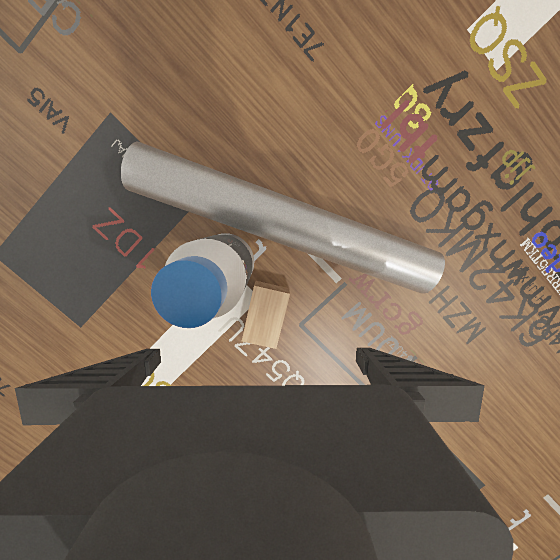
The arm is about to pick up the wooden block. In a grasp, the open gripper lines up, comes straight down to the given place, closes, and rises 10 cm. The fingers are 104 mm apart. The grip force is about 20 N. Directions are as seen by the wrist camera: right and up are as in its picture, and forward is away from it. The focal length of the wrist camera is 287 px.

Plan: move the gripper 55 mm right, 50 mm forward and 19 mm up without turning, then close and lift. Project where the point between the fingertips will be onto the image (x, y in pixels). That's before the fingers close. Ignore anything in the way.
(341, 309)

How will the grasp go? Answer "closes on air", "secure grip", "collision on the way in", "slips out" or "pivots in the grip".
collision on the way in

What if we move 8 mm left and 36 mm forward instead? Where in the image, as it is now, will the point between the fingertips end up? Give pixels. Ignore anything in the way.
(251, 340)

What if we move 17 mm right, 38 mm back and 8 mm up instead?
(294, 359)
